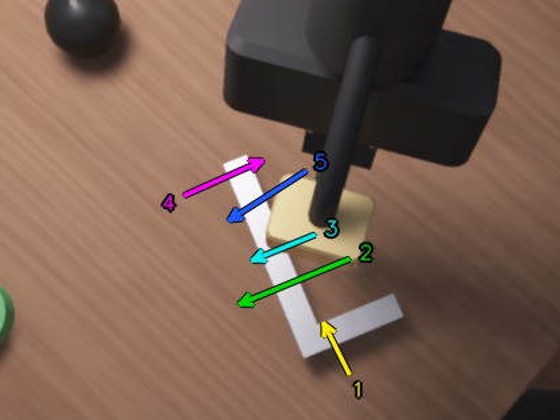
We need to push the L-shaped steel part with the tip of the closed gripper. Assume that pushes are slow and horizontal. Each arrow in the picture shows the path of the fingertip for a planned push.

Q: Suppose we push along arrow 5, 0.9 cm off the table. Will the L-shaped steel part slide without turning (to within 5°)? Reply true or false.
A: false
